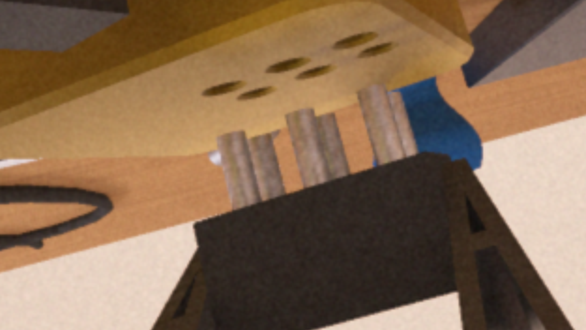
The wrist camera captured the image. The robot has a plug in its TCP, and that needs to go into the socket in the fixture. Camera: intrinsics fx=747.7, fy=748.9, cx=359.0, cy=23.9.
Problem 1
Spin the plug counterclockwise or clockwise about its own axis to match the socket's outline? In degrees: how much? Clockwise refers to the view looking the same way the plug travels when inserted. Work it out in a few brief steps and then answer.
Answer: Across its leading end, its midline runs from (236, 139) to (388, 89)
Matched to the socket, that would run from (239, 139) to (386, 88)
So it's rolled about 5° clockwise
Answer: counterclockwise, 5°

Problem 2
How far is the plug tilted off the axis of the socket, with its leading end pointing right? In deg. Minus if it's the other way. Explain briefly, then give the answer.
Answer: Leading end at (310, 114)
30 mm back along its center line: (360, 300)
If it were straight, that would be at (360, 300)
The difference has a component of 0.0 px left
At about 6.49 px/mm, that's 0.0 / 6.49 = 0.0 mm
Its tail end leans asin(0.0 / 30) = 0° that way
Answer: 0

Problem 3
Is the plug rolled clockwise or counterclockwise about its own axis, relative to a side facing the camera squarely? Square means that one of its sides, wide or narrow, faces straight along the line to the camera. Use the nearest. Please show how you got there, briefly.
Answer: Across its leading end, its midline runs from (236, 139) to (388, 89)
Square to the camera, that would run from (229, 137) to (390, 92)
So it's rolled about 16° counterclockwise
Answer: counterclockwise

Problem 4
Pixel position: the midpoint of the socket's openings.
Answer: (302, 69)

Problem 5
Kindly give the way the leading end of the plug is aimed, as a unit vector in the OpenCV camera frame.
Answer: [-0.27, -0.93, 0.25]

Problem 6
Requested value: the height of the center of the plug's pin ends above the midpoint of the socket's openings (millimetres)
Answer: 8.0 mm

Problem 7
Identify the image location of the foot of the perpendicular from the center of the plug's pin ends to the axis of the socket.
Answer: (315, 114)
